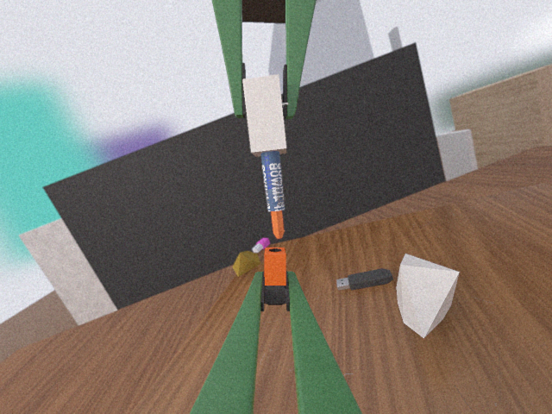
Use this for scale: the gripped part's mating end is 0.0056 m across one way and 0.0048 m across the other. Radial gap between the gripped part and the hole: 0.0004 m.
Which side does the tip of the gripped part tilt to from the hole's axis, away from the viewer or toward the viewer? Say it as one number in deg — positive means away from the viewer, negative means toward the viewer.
0
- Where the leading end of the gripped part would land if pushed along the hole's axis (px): (279, 247)
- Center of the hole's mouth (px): (275, 250)
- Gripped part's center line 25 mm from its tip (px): (273, 183)
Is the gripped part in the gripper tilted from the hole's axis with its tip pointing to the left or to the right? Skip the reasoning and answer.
Right
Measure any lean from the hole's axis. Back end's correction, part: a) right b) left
a
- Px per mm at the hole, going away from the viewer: 0.6
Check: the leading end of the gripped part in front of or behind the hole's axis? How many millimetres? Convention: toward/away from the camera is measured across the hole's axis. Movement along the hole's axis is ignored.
4 mm behind
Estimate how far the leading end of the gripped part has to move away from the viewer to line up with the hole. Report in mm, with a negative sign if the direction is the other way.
-4
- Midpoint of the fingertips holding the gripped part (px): (264, 117)
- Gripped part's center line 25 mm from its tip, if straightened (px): (279, 183)
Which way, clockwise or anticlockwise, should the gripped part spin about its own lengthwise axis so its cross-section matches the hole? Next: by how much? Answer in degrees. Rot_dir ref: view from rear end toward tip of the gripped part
Hard to tell from this view: somewhere between 16° clockwise and 23° anticlockwise. I'd look again from closer, or from another side.
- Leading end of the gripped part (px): (279, 237)
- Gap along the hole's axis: 5 mm
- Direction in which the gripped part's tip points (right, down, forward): [0.11, 0.99, 0.10]
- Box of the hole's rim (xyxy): [268, 248, 281, 252]
